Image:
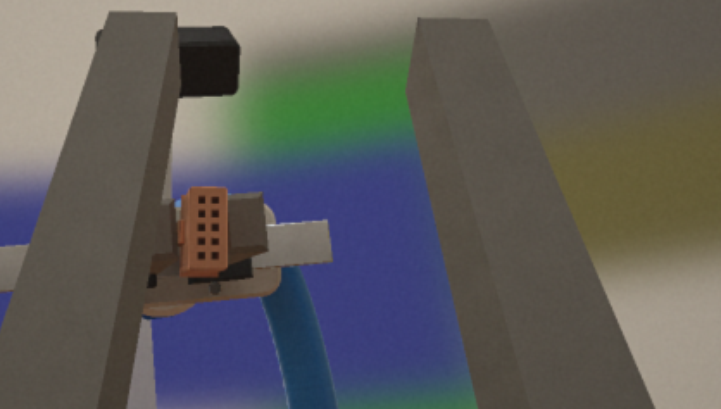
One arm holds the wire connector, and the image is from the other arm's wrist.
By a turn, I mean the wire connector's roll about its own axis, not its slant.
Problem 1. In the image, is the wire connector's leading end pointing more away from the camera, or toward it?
Toward

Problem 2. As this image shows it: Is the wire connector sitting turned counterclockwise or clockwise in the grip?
Clockwise

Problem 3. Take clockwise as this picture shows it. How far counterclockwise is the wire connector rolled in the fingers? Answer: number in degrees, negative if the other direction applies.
-5
